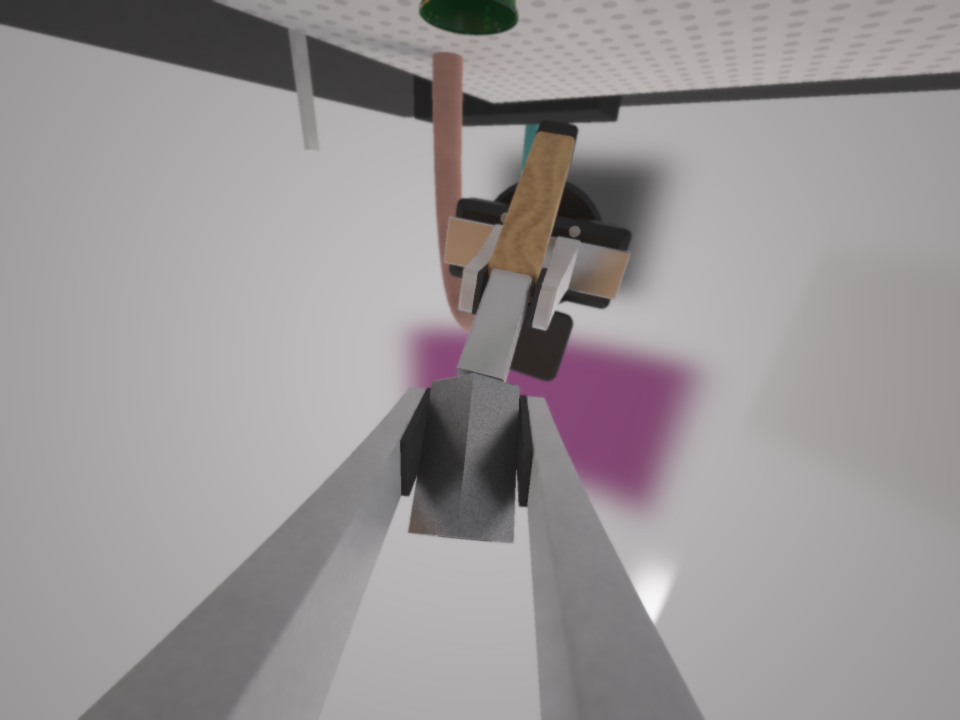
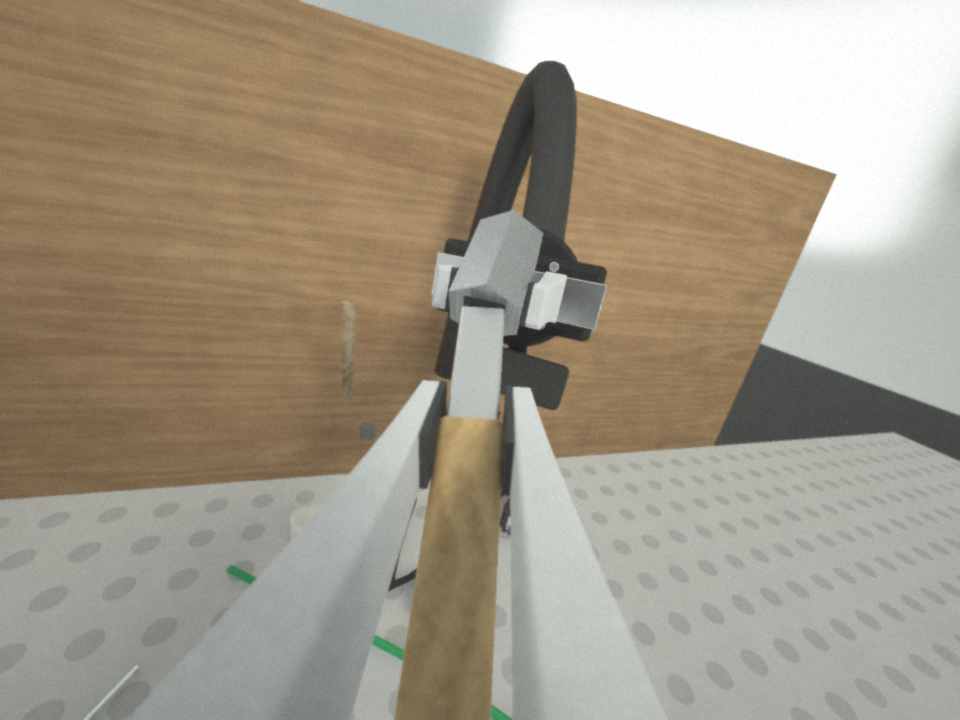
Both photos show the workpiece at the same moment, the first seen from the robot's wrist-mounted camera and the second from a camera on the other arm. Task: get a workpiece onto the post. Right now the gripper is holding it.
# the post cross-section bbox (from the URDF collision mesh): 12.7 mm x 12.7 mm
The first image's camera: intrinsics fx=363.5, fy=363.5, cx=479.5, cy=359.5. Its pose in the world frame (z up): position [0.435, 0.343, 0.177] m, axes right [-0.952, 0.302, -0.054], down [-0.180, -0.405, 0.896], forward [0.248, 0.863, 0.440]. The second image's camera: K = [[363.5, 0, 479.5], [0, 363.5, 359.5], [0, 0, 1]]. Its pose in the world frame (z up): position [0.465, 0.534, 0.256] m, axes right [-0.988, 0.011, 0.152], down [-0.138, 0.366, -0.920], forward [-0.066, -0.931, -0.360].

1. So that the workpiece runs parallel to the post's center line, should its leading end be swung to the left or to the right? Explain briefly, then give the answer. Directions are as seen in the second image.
Leading end at (483, 314)
30 mm back along its center line: (506, 251)
If it were straight, that would be at (489, 249)
The difference has a component of 16.4 px to the right
At about 2.82 px/mm, that's 16.4 / 2.82 = 5.8 mm
Its back end leans asin(5.8 / 30) = 11° that way, so its leading end points to the left
=> Right
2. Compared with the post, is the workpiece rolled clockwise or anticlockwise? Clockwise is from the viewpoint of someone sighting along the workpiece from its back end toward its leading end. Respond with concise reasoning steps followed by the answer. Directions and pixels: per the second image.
Across its leading end, its midline runs from (449, 305) to (518, 322)
Matched to the post, that would run from (449, 306) to (518, 321)
So it's rolled about 2° anticlockwise
=> Anticlockwise
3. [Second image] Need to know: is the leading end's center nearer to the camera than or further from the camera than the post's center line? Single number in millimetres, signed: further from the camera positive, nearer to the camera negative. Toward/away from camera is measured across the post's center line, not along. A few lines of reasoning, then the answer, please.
The second image: leading end at (483, 314), post at (482, 321)
The first image: leading end at (476, 392), post at (479, 383)
Let g be the gap along the axis, d the offset away from the second image's camera, and s the offset to the right in the second image
s ≈ 0.0 mm
In the second image it looks 2.3 mm out along the axis: 0.77 g - 0.63 d = 2.3
In the first image it looks 2.7 mm out along the axis: 0.92 g - 0.39 d - 0.07 s = 2.7
Solving: g = 2.9 mm, d = -0.1 mm
=> -0.1
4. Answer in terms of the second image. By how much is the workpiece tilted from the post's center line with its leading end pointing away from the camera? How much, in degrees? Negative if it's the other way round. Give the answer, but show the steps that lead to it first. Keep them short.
Leading end at (483, 314)
30 mm back along its center line: (506, 251)
If it were straight, that would be at (489, 249)
The difference has a component of 1.4 px nearer to the camera
At about 2.27 px/mm, that's 1.4 / 2.27 = 0.6 mm
Its back end leans asin(0.6 / 30) = 1° that way, so its leading end points further from the camera
=> +1
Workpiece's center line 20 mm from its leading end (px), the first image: (469, 468)
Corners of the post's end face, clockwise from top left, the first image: (456, 367), (503, 379), (501, 398), (459, 386)
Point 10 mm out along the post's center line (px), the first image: (469, 416)
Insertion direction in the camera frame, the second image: [-0.08, 0.83, -0.55]
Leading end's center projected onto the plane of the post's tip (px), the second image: (482, 321)
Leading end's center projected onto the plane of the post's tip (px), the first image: (479, 383)
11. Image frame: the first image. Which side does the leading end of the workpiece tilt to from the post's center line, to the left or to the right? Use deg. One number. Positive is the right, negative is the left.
-11
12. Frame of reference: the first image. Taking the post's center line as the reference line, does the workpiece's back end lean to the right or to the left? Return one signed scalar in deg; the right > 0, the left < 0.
+11
